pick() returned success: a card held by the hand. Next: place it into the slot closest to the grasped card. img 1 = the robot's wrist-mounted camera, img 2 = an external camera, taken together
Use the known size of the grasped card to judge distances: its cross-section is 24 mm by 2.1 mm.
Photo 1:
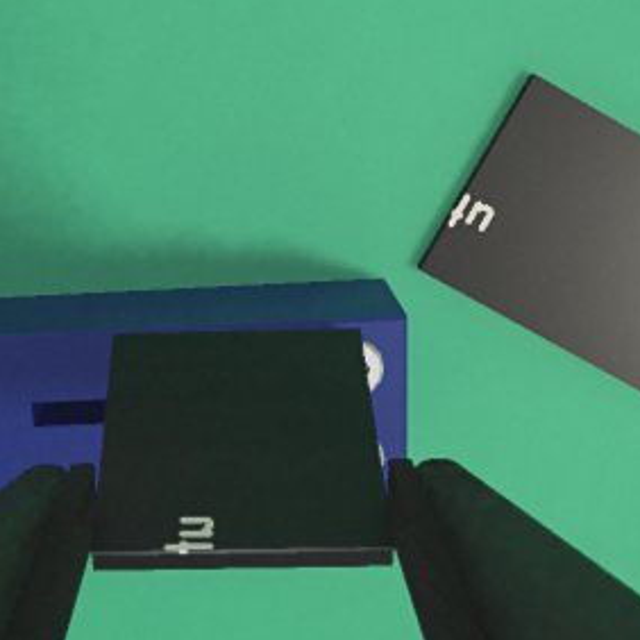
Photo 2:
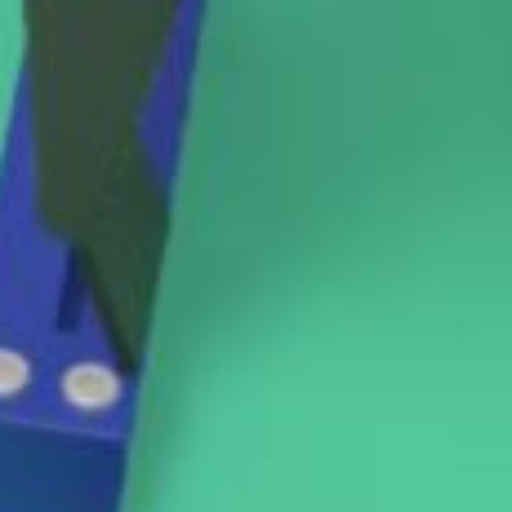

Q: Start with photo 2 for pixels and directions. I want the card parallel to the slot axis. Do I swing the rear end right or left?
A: Right

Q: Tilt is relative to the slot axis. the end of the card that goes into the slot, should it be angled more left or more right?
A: left

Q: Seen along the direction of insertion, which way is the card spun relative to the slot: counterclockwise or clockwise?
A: It's spun clockwise.

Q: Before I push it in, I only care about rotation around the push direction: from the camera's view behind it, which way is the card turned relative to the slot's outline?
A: Clockwise

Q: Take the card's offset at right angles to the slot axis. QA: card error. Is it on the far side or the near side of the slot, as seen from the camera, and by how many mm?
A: Near side, 9.5 mm
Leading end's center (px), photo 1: (236, 338)
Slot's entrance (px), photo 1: (149, 410)
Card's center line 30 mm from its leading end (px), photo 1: (241, 544)
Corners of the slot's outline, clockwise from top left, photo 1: (31, 403), (267, 393), (268, 416), (33, 427)
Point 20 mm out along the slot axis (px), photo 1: (136, 469)
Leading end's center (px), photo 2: (147, 296)
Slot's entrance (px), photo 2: (81, 251)
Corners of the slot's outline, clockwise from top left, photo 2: (84, 172), (106, 176), (78, 332), (55, 328)
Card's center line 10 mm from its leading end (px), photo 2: (122, 230)
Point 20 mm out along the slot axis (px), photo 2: (98, 119)
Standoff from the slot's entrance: 4.0 mm
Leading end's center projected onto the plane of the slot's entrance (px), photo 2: (143, 322)
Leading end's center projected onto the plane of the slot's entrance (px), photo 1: (236, 330)
